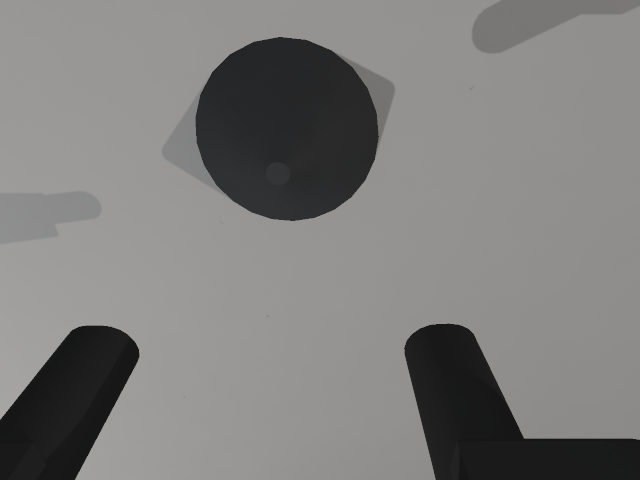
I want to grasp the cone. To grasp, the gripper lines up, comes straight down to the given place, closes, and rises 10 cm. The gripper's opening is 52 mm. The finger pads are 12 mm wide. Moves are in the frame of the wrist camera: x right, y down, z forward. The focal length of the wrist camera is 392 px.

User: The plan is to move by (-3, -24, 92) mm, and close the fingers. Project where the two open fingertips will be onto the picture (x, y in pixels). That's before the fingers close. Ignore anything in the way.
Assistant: (231, 233) and (352, 233)

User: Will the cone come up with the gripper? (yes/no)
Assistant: no
